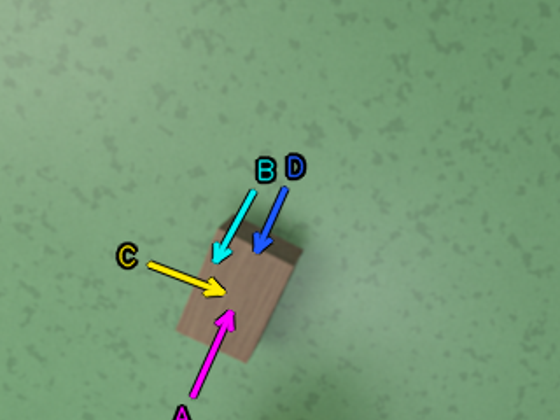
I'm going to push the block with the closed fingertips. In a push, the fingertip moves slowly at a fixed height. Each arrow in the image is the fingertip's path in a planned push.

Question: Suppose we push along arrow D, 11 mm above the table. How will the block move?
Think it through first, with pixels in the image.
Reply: The push goes from (284, 189) to (257, 250).
In the image, it goes mostly down.
The center of mass is at (239, 290).
The push's line passes through the center of mass.
Pushing down, through the center of mass, slides it with almost no turn.
Answer: It slides along with almost no turn.
